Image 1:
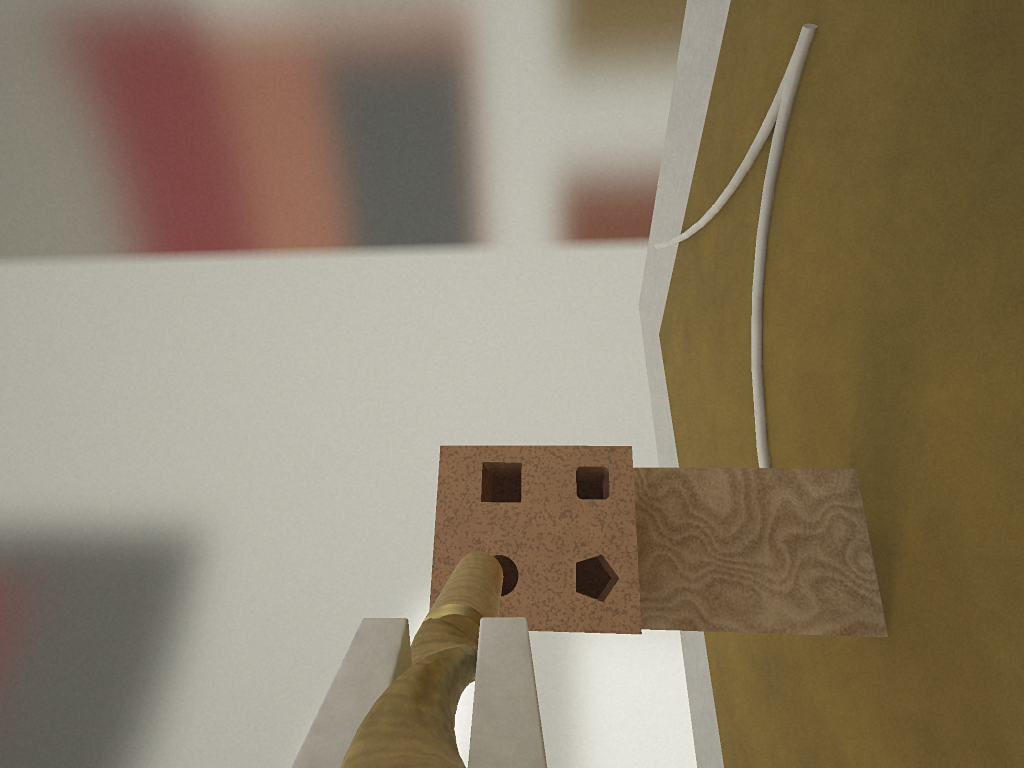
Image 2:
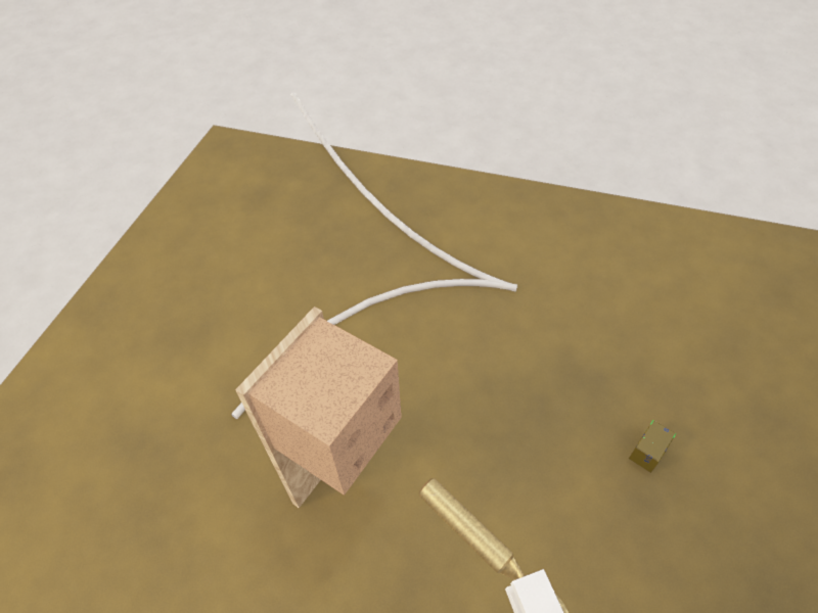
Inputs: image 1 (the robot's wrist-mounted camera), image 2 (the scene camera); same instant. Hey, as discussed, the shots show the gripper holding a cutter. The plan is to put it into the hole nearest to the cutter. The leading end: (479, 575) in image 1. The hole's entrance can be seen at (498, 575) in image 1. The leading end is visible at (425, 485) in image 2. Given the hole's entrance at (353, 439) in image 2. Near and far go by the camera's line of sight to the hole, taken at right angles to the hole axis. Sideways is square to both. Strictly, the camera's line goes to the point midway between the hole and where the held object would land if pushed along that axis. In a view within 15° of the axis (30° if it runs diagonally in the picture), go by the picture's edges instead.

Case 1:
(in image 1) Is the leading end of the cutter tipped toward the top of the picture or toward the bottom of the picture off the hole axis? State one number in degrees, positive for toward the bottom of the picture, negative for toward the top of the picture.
-11
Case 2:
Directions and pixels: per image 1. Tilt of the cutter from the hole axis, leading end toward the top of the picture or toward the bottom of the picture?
up
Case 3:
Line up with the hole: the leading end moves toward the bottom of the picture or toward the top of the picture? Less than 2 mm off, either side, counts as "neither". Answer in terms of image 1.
neither
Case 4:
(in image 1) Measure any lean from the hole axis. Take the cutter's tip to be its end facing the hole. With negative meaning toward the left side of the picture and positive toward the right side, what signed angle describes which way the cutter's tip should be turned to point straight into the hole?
+4°
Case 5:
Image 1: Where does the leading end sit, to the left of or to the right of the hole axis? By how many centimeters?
0.00 cm
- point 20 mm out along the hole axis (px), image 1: (491, 575)
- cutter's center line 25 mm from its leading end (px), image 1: (470, 601)
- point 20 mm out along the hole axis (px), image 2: (385, 459)
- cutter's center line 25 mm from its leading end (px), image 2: (463, 522)
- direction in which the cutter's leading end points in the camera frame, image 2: [-0.71, -0.59, 0.38]
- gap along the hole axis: 4.41 cm
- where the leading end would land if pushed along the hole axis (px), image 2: (353, 440)
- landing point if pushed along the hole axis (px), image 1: (498, 576)
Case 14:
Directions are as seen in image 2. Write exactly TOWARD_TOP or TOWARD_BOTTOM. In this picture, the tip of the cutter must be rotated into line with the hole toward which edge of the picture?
TOWARD_BOTTOM
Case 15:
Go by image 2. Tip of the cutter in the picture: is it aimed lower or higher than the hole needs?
higher
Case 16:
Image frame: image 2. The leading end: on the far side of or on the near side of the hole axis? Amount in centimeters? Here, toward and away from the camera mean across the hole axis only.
0.00 cm
